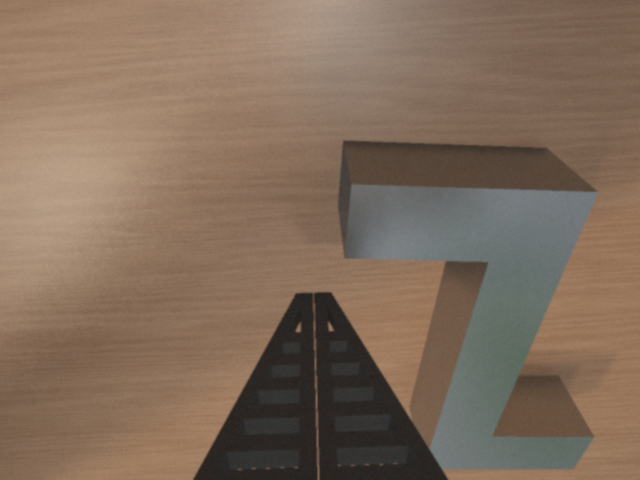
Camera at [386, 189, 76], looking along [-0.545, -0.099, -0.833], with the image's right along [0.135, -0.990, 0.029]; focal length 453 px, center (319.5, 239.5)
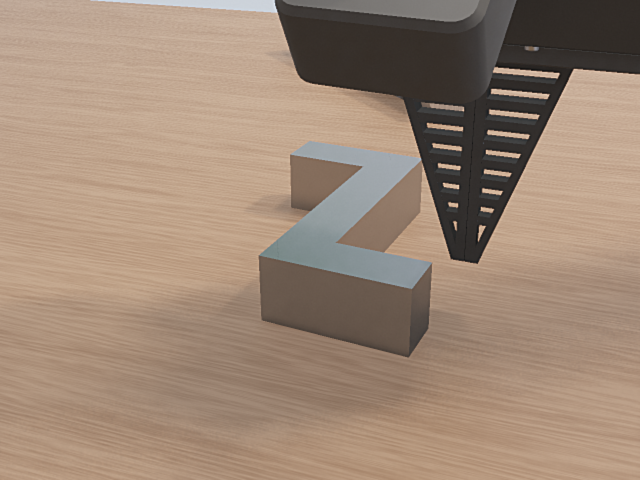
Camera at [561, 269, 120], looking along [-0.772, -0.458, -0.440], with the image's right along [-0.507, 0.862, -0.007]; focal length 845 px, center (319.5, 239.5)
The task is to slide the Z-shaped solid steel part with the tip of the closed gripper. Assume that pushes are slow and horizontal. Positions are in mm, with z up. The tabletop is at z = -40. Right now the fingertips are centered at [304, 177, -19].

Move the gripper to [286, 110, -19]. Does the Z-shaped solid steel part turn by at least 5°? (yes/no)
no

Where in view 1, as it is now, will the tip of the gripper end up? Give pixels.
[518, 361]
